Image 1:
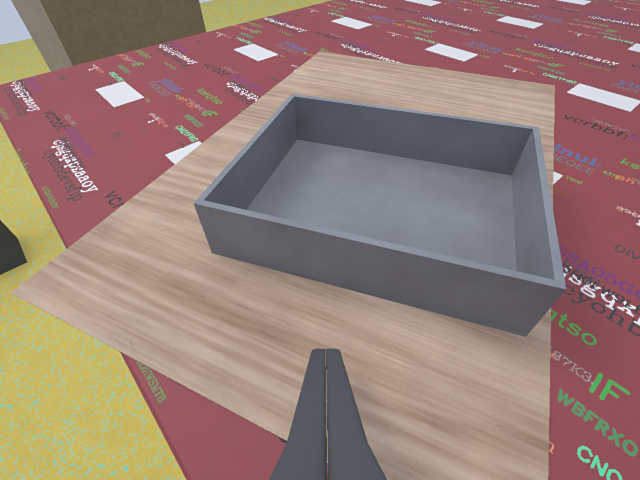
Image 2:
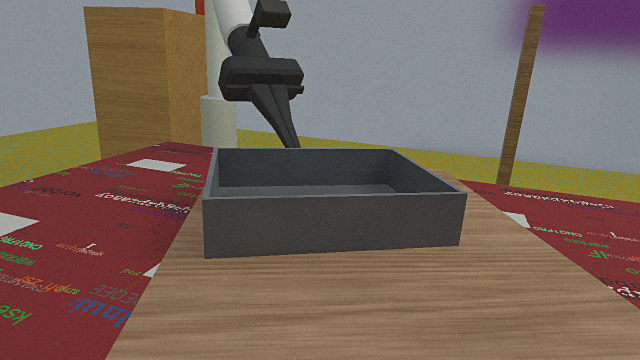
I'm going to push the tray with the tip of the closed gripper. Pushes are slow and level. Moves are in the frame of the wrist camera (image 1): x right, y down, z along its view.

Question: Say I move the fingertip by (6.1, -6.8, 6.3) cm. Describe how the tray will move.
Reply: It slides, and turns counterclockwise by about 20° (seen from above).

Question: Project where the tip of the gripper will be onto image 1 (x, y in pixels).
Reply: (419, 214)

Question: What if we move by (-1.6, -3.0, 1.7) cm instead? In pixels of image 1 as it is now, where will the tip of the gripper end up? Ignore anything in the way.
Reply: (294, 282)

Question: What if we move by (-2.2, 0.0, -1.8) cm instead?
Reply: (273, 366)

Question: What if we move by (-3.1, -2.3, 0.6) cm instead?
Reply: (261, 300)
